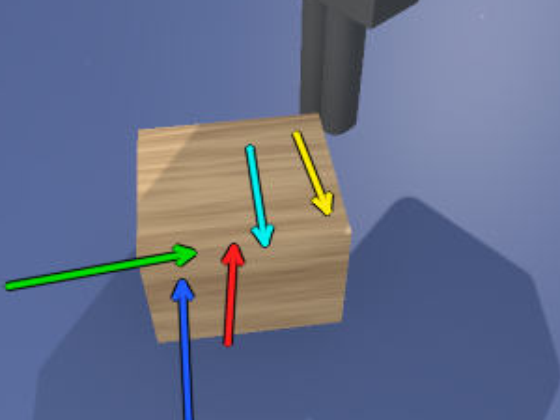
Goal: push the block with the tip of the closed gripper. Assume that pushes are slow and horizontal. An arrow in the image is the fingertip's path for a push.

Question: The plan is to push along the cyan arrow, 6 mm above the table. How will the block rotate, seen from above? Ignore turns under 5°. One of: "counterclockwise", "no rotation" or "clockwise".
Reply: clockwise
